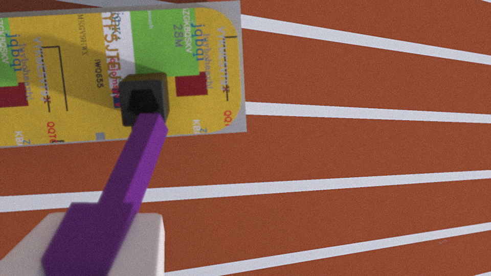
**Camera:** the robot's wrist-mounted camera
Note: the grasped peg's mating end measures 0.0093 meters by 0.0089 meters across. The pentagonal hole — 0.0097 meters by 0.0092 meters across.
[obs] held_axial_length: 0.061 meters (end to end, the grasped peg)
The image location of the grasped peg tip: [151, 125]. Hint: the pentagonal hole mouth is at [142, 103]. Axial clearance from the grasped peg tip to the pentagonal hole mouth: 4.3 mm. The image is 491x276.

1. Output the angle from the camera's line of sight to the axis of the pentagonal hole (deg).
12°
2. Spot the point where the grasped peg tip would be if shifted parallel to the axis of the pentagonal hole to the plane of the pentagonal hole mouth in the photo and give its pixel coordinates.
[153, 122]
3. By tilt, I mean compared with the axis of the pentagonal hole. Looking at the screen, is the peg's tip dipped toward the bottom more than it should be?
No
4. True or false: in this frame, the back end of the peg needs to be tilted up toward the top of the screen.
True
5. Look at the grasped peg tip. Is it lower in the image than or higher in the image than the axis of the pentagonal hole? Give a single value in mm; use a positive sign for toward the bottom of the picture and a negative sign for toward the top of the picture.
6
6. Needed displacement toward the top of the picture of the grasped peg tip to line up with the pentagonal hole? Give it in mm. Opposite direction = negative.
6
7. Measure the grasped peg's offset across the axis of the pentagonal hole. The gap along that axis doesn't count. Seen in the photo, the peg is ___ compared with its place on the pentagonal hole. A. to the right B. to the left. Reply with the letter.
A
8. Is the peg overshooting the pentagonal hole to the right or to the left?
right
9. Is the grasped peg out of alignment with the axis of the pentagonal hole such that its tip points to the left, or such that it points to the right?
right
